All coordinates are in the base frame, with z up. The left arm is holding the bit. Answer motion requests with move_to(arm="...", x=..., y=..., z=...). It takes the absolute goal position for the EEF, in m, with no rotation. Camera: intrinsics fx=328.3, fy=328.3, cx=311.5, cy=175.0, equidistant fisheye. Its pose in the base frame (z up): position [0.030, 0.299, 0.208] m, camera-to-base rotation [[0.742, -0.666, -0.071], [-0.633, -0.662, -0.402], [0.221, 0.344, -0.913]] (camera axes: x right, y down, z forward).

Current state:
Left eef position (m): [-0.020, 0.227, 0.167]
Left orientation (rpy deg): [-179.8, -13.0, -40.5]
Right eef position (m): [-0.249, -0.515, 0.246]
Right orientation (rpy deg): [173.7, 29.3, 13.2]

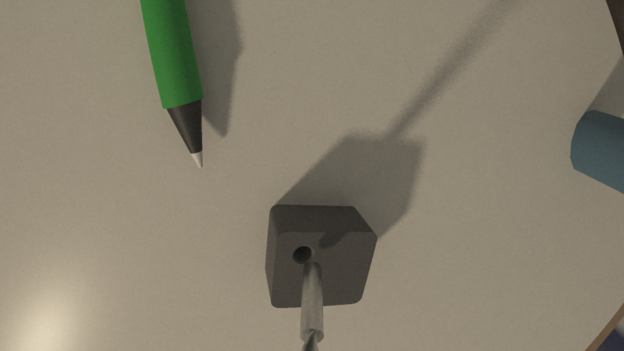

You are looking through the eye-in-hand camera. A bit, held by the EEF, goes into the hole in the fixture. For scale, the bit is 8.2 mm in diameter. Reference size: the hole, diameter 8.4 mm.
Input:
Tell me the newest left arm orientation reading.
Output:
[-179.8, -13.0, -40.5]
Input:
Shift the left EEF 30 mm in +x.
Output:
move_to(arm="left", x=0.010, y=0.227, z=0.167)
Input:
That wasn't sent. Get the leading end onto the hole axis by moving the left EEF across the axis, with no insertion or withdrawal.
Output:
move_to(arm="left", x=-0.020, y=0.231, z=0.167)
